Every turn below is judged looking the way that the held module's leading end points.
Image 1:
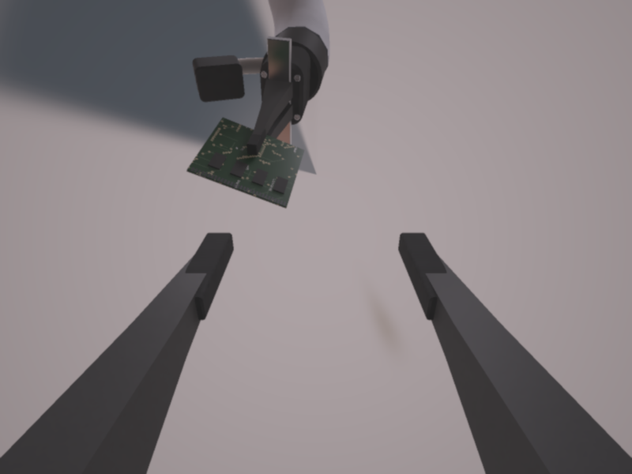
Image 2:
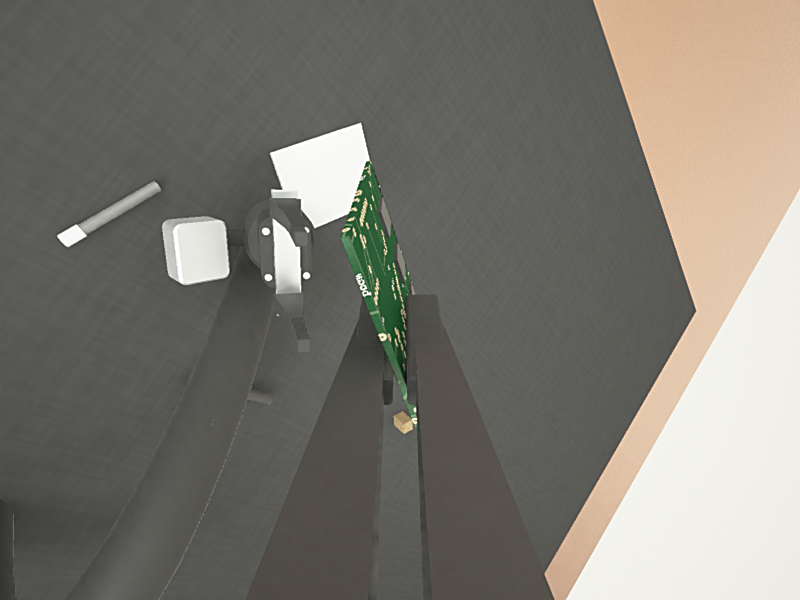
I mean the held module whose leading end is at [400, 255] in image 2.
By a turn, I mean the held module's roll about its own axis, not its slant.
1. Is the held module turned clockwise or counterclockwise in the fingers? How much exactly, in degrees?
Counterclockwise, 17.4°
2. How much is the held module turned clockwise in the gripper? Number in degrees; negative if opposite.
-17.4
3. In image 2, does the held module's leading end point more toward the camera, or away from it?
Away
